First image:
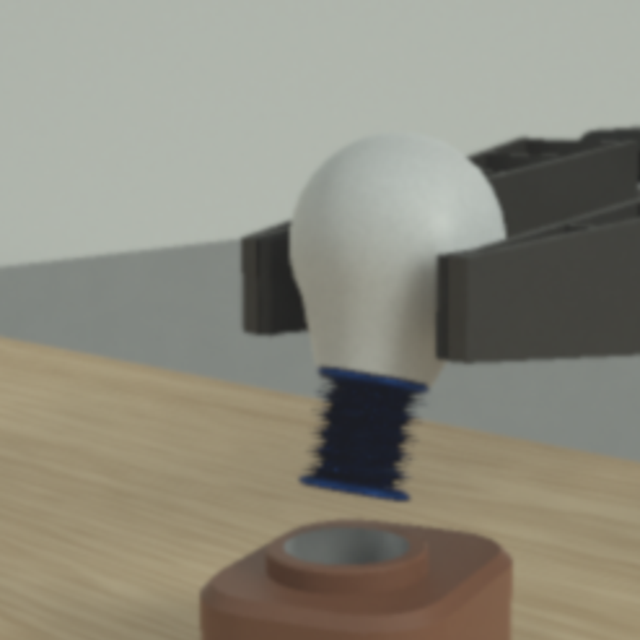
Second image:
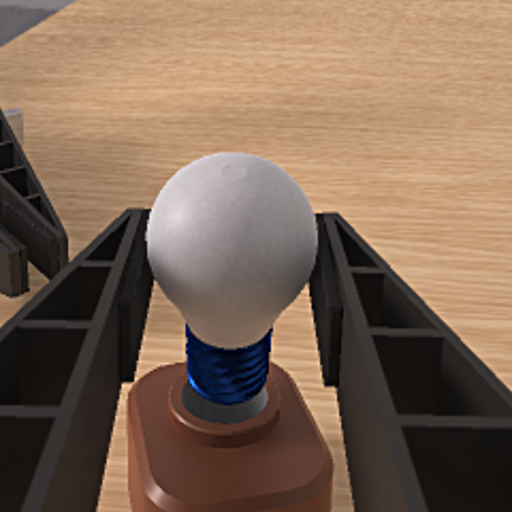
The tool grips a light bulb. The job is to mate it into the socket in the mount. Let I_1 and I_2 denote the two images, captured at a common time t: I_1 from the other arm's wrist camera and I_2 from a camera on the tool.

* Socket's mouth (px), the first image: [347, 545]
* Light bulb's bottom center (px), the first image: [353, 493]
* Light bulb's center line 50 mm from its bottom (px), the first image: [413, 145]
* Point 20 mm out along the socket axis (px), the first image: [345, 408]
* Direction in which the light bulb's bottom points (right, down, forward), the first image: [-0.17, 0.98, 0.03]
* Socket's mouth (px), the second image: [224, 394]
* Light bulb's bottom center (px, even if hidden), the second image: [227, 371]
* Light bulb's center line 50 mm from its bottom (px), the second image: [234, 177]
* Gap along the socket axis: 7.2 mm
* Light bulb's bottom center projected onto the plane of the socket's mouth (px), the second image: [226, 402]
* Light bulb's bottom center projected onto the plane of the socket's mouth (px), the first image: [354, 541]
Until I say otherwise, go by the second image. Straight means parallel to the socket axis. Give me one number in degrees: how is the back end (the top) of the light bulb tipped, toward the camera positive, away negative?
+17°
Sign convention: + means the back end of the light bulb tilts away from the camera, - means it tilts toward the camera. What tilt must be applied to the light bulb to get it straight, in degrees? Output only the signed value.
+17
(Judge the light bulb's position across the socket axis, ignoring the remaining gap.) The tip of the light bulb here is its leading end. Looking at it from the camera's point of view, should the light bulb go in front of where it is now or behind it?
behind
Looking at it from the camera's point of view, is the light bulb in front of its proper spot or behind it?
front
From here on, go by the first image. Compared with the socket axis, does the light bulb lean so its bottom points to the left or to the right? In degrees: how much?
Left, 10°
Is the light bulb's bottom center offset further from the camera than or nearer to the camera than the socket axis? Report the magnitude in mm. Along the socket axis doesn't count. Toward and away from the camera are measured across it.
Further, 2.1 mm
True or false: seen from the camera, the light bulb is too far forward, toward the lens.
False
